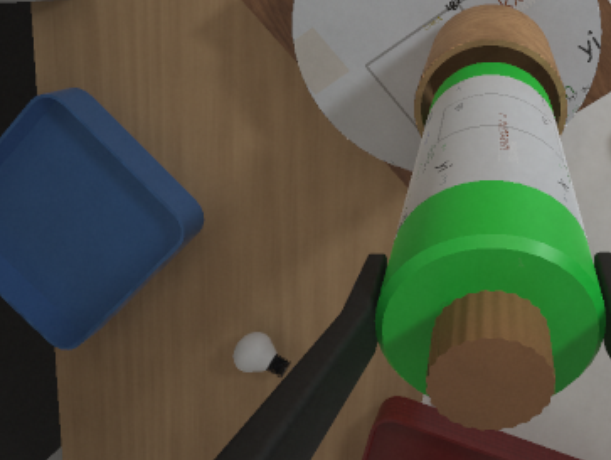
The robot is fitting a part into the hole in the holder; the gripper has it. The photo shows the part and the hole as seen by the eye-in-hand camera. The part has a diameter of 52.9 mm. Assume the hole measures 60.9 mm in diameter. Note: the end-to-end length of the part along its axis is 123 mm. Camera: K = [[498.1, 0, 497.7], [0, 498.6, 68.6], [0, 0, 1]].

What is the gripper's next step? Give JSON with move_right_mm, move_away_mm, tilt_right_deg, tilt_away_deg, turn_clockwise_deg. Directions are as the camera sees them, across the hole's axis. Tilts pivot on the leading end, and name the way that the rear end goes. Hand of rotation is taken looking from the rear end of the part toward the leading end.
{"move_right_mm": -0.2, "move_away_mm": -2.0, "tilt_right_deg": 0, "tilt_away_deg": 0, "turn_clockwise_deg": 0}
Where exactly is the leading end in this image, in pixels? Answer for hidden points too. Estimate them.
[491, 117]
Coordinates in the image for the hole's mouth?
[490, 111]
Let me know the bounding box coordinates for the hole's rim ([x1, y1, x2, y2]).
[420, 45, 560, 172]
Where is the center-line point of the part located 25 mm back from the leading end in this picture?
[491, 146]
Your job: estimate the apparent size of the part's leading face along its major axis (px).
112
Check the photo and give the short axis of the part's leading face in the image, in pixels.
101
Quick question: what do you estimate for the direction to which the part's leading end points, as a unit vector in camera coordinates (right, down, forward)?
[-0.01, -0.35, 0.94]
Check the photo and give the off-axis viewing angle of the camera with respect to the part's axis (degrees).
26
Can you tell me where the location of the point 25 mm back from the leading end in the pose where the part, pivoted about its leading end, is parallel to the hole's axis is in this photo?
[491, 146]
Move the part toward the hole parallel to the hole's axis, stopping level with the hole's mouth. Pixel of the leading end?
[491, 116]
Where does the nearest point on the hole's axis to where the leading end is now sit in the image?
[490, 113]
